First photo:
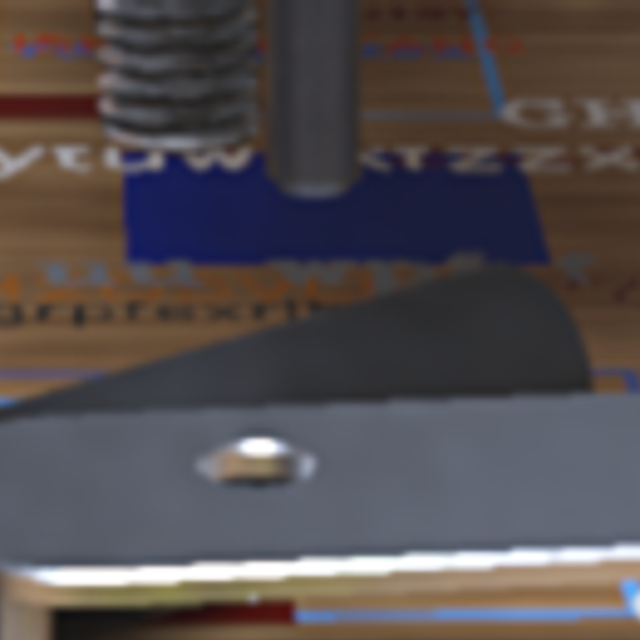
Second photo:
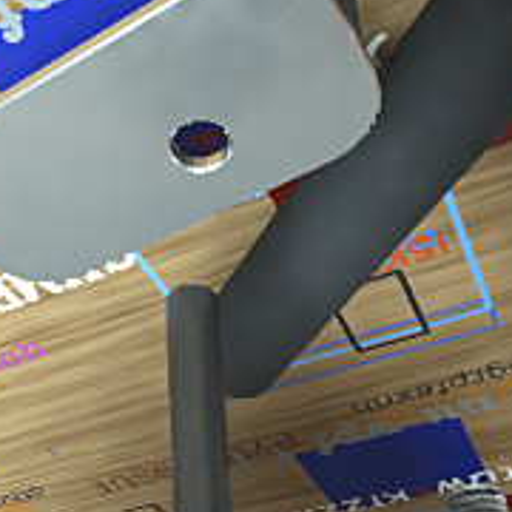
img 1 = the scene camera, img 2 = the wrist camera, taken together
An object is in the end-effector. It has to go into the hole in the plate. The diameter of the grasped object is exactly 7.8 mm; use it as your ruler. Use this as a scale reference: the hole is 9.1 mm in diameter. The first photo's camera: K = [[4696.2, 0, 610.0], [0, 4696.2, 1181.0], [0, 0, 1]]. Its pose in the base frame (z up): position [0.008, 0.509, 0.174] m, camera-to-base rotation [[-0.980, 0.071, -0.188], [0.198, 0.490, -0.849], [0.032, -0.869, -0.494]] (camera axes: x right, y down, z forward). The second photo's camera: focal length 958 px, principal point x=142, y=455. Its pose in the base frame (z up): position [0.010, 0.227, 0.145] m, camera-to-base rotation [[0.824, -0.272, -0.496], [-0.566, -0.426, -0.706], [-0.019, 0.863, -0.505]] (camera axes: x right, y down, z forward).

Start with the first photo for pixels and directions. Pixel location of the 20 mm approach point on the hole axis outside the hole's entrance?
x=255, y=233
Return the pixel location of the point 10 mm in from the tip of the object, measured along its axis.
x=313, y=67
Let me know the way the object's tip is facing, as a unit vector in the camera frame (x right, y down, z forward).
[-0.02, 0.90, 0.43]
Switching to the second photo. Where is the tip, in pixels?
x=191, y=294
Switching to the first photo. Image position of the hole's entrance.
x=256, y=464
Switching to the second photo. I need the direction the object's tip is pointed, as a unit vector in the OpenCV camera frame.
[-0.02, -0.89, 0.45]
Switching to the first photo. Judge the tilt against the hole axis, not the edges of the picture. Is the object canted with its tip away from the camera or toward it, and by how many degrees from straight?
Tip toward the camera, 4.4°
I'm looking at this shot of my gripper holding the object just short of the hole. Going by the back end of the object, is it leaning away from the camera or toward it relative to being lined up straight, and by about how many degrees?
Away from the camera, 4.4°
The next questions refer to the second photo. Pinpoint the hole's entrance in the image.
x=200, y=146
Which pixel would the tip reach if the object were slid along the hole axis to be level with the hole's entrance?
x=190, y=188
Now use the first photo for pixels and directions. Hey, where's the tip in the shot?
x=314, y=188
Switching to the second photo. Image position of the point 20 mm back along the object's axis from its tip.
x=197, y=412
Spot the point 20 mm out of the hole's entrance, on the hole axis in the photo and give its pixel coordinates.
x=202, y=246
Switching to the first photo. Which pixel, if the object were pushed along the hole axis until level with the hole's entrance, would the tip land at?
x=314, y=435
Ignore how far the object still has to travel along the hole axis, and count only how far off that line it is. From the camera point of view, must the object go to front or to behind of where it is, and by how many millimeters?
To front, 7.0 mm
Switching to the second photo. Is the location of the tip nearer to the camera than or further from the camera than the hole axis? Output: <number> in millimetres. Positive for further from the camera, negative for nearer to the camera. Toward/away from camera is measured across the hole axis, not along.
8.4
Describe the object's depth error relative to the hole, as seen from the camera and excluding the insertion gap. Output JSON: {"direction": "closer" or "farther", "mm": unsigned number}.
{"direction": "farther", "mm": 8.4}
